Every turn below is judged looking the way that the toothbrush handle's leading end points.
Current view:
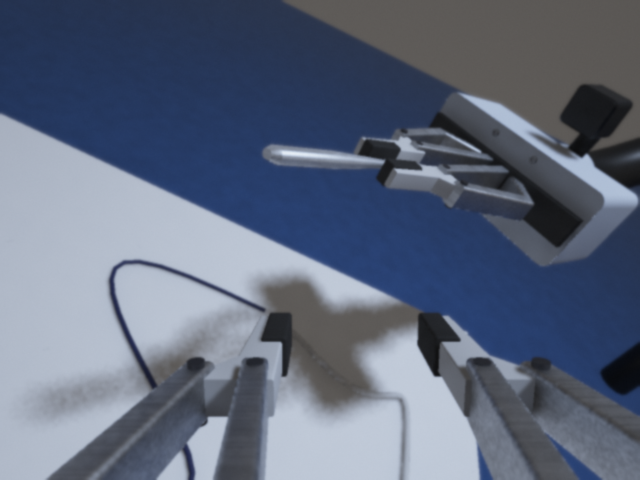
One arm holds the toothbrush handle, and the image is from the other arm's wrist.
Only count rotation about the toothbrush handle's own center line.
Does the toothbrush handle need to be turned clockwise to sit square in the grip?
No
